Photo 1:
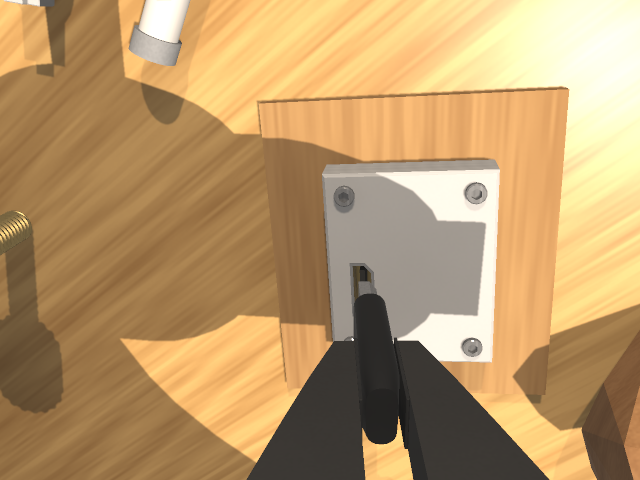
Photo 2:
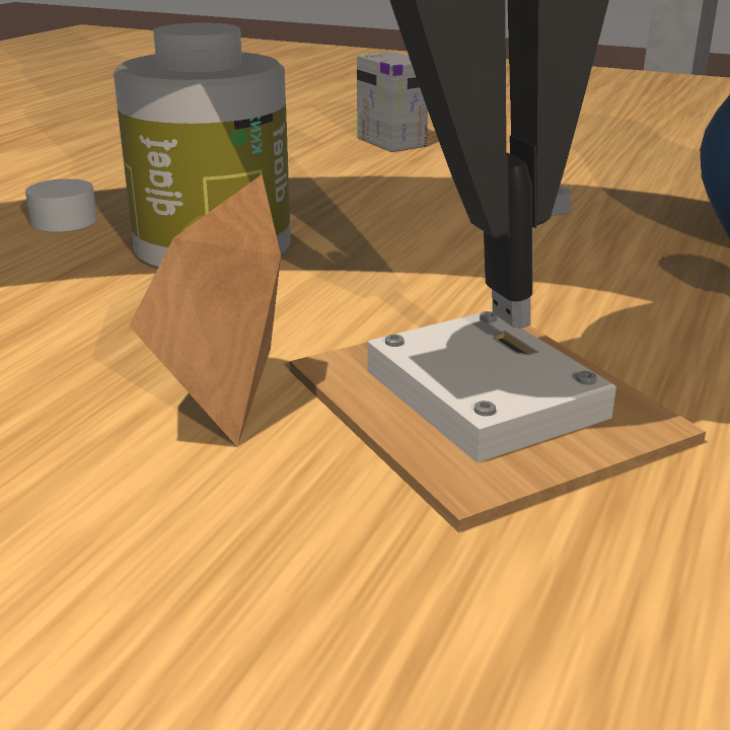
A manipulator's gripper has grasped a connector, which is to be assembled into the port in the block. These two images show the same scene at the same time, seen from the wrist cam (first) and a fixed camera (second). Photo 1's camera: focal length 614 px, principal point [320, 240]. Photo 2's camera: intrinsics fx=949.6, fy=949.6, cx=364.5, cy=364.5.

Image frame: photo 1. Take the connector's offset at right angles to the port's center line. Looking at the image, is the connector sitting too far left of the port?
No

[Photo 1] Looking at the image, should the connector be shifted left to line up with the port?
Yes

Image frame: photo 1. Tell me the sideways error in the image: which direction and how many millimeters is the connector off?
Right, 1.7 mm

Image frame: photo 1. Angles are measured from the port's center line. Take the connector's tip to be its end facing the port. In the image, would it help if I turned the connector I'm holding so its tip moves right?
Yes

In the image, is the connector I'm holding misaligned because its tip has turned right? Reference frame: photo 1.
No

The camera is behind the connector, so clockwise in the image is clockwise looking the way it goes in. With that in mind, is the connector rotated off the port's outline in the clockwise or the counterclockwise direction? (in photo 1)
It's rotated off in the clockwise direction.

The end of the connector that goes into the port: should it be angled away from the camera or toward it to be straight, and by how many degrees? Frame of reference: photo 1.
Toward the camera, 2°

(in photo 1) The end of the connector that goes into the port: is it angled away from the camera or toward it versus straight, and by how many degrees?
Away from the camera, 2°

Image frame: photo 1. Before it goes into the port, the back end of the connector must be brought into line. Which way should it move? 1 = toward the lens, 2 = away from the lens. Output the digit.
2
